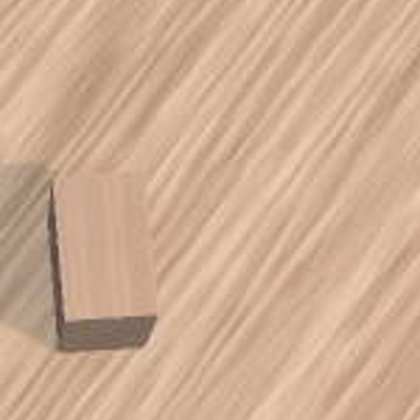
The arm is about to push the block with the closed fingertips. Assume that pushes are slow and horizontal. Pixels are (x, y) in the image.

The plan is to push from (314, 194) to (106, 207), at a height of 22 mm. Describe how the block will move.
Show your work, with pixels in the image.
In the image, it goes mostly left.
The center of mass is at (100, 265). Projected to the push's height, it's at (101, 258).
The push's line passes above the center of mass.
Pushing left, above the center of mass, turns it counterclockwise.
Answer: It slides, and turns counterclockwise by about 50° (seen from above).
